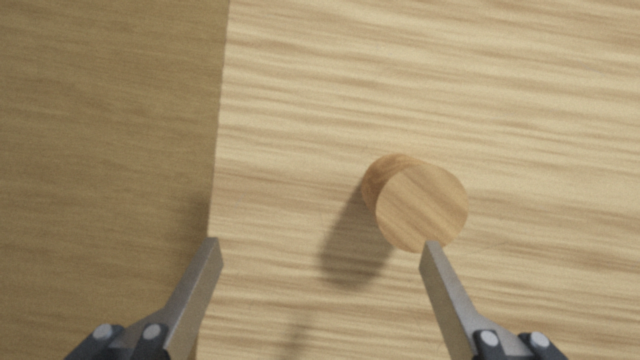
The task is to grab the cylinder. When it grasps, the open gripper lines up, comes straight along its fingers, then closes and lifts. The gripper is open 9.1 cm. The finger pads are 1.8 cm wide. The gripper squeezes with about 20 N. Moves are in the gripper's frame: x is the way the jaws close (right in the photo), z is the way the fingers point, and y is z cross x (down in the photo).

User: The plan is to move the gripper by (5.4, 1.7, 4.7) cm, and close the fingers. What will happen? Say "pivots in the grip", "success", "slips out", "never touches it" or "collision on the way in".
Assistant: success
